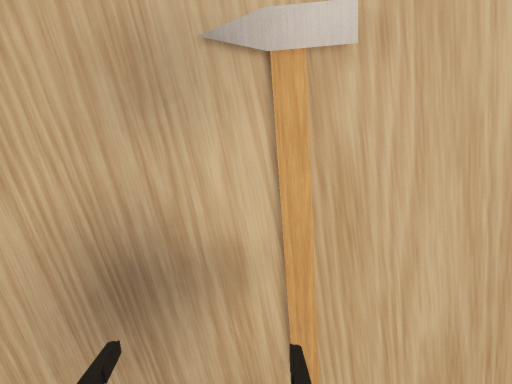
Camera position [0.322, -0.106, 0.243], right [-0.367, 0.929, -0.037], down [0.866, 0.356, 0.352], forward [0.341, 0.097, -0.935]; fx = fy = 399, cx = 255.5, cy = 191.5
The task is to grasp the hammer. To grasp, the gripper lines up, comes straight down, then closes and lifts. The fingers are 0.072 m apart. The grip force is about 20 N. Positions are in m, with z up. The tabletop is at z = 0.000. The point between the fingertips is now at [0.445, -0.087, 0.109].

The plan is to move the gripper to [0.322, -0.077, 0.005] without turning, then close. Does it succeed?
Yes

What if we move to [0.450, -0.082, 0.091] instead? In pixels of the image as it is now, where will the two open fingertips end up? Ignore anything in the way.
[140, 330] and [292, 333]

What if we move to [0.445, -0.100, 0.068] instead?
[124, 282] and [262, 284]

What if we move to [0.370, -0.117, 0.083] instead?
[119, 147] and [291, 147]
